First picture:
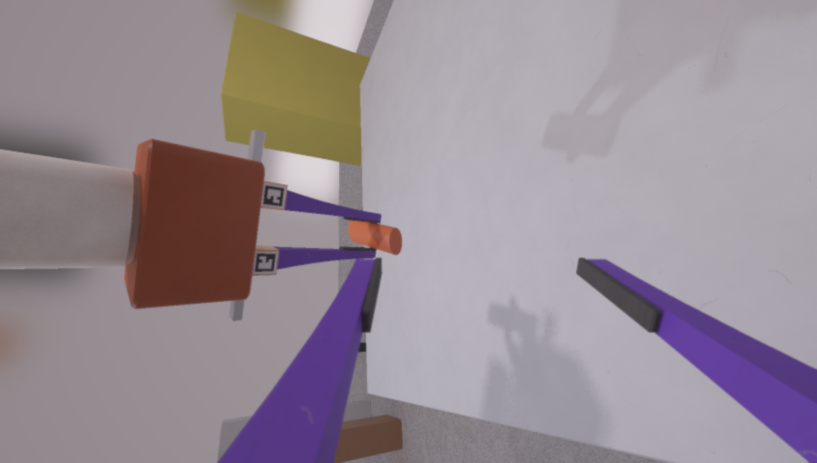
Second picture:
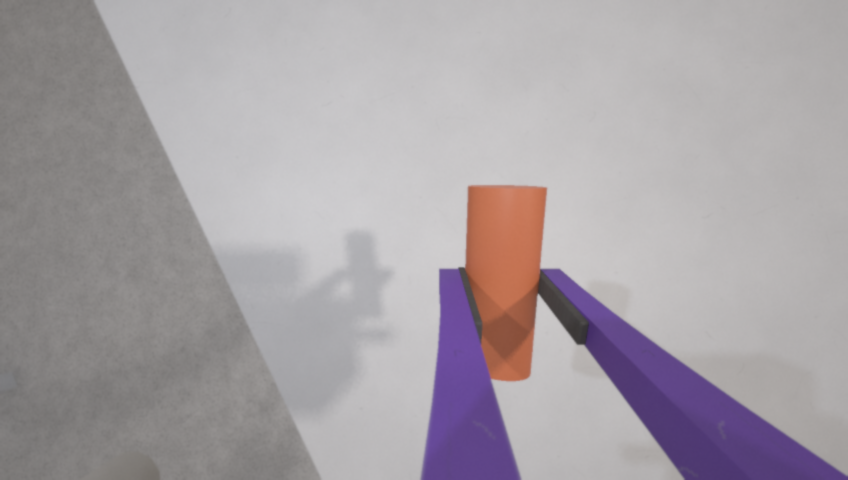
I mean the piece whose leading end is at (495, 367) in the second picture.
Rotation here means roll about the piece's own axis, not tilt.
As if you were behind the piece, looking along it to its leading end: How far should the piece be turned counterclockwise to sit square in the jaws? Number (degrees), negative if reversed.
18
